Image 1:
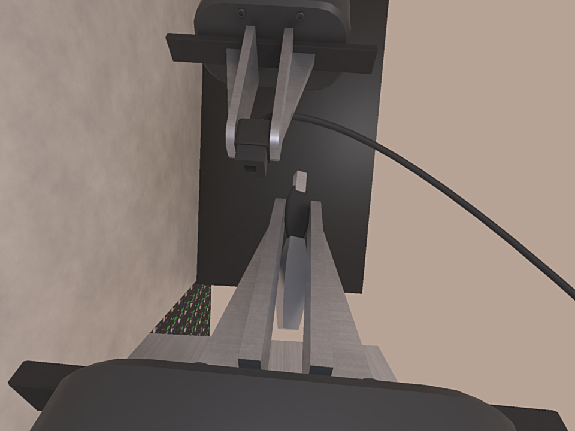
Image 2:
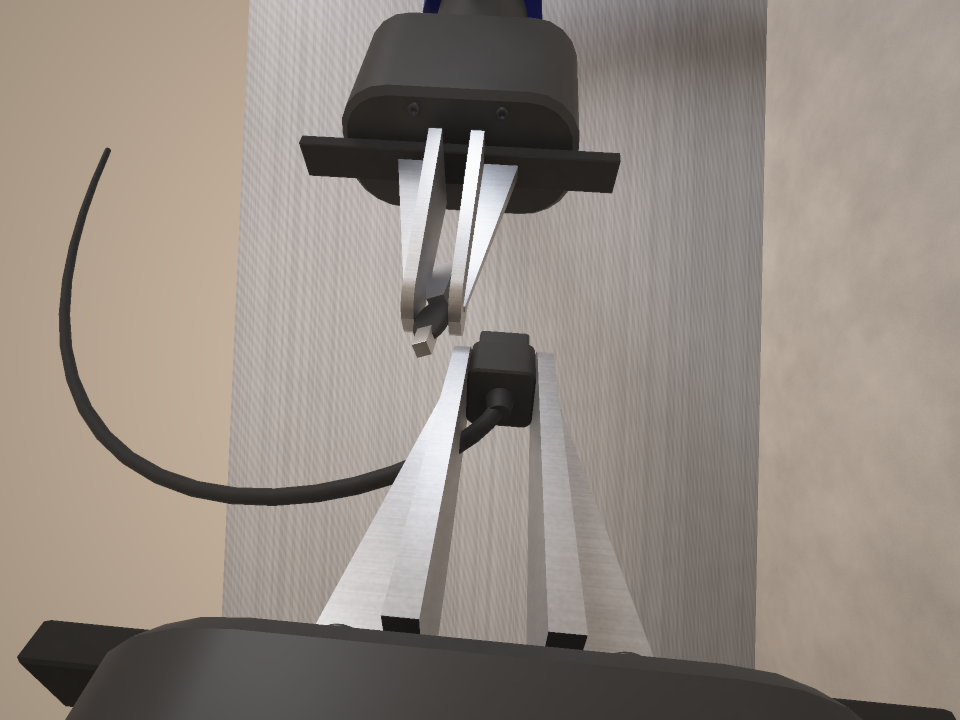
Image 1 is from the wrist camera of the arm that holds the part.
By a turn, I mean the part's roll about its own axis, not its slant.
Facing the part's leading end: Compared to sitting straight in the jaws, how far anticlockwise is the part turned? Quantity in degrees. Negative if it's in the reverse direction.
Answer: 20
